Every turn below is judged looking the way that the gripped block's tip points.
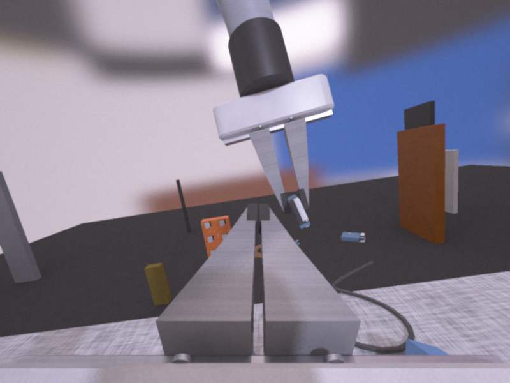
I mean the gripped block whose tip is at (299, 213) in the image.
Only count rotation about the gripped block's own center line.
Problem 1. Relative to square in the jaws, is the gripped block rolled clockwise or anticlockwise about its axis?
Clockwise
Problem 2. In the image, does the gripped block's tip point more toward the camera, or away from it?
Toward
